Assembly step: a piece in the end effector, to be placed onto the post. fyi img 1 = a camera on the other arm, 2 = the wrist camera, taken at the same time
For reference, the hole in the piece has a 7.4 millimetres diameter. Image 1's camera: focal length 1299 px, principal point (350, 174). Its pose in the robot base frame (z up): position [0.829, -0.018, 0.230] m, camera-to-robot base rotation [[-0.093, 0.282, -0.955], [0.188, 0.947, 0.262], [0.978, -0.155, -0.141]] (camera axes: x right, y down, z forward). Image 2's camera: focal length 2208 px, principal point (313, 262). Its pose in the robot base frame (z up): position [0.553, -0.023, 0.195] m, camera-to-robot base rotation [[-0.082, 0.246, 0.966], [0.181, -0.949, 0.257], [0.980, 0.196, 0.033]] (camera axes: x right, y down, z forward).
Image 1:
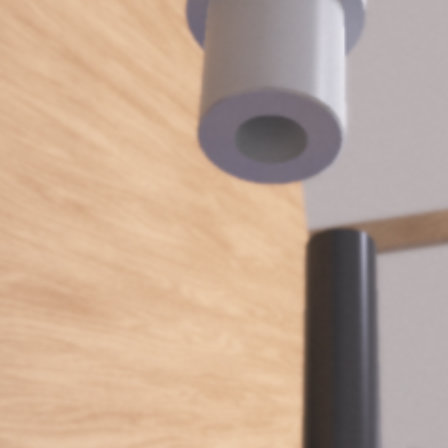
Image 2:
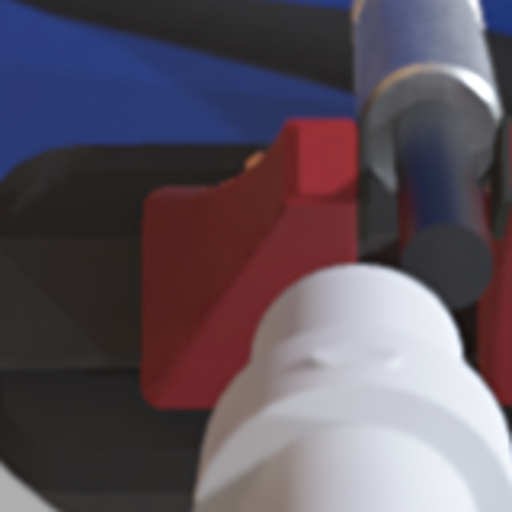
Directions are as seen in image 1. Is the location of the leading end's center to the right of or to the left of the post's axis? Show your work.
Leading end at (271, 139), post at (340, 249)
Gap along the axis ≈ 11.4 mm
Pushed straight on, it lands at (267, 230)
Its miss has a component of 73.6 px left
Scale that way ≈ 10.51 px/mm
Offset = 73.6 / 10.51 = 7.0 mm
=> left
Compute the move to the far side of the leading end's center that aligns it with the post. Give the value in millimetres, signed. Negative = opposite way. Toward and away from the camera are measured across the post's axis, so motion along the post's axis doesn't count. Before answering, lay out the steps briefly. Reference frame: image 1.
Image 1: leading end at (271, 139), post at (340, 249)
Image 2: leading end at (356, 362), post at (447, 266)
Let g be the gap along the axis, d the offset away from image 1's camera, and s the offset to the right in image 1
s ≈ -7.0 mm
In image 1 it looks 11.0 mm out along the axis: 0.81 g - 0.59 d - 0.02 s = 11.0
In image 2 it looks 5.9 mm out along the axis: 0.35 g - 0.93 d + 0.08 s = 5.9
Solving: g = 11.5 mm, d = -2.6 mm
=> 2.6
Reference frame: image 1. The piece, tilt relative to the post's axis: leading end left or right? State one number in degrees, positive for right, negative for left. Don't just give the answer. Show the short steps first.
Leading end at (271, 139)
10 mm back along its center line: (273, 68)
If it were straight, that would be at (274, 68)
The difference has a component of 0.3 px left
At about 9.56 px/mm, that's 0.3 / 9.56 = 0.0 mm
Its tail end leans asin(0.0 / 10) = 0° that way
=> 0
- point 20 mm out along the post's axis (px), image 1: (340, 96)
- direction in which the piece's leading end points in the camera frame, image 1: [0.01, 0.77, -0.64]
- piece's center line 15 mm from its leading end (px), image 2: (356, 450)
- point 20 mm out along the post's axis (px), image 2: (460, 369)
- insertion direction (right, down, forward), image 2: [0.01, -0.34, 0.94]
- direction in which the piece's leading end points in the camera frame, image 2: [0.02, -0.33, 0.94]
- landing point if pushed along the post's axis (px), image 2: (355, 305)
